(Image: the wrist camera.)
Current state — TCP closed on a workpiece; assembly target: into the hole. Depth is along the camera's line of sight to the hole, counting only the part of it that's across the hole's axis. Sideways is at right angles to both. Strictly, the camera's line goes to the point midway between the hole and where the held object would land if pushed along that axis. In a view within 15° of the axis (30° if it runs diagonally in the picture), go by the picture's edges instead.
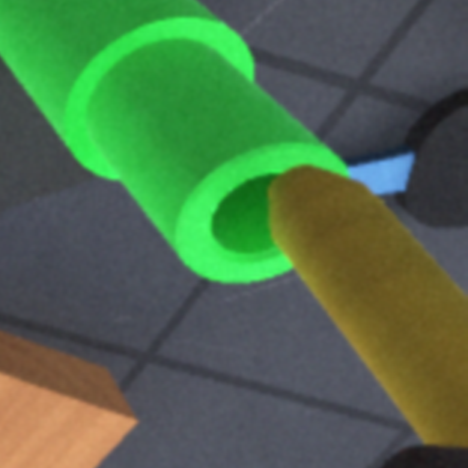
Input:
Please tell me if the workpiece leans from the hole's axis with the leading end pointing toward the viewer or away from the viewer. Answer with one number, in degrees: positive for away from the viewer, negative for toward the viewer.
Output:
-3
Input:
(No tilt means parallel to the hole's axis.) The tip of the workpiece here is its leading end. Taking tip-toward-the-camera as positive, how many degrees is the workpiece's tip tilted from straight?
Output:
3 degrees
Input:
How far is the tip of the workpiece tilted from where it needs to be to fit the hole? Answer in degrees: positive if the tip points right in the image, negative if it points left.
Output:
+4°
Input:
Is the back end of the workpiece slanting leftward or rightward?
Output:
It slants leftward.
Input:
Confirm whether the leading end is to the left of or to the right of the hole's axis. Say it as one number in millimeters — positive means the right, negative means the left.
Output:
3.3
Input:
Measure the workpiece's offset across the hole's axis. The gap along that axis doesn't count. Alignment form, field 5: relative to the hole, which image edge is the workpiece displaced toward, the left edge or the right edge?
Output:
Right edge
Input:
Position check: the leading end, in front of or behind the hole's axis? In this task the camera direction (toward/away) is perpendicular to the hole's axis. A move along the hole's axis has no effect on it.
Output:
In front
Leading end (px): [296, 184]
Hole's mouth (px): [264, 217]
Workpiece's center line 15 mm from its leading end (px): [392, 301]
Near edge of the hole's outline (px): [238, 191]
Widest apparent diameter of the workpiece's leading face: 59 px
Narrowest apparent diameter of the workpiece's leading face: 36 px
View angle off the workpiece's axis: 45°
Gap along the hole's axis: 1.6 mm
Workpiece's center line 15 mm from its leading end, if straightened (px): [400, 287]
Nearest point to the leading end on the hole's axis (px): [273, 227]
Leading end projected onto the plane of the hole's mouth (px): [286, 175]
